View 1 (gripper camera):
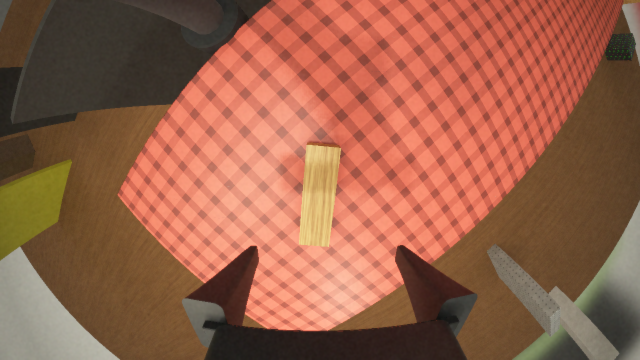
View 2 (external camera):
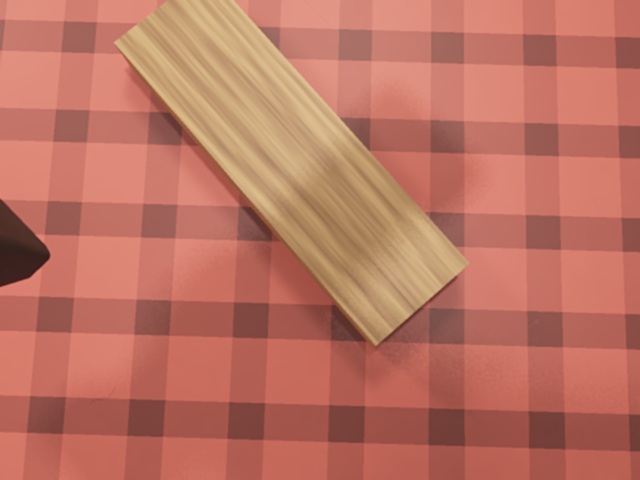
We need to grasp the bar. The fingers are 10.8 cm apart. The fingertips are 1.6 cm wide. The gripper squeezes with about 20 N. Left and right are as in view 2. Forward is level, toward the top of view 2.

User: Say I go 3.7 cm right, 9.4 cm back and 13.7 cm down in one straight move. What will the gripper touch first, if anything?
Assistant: Nothing
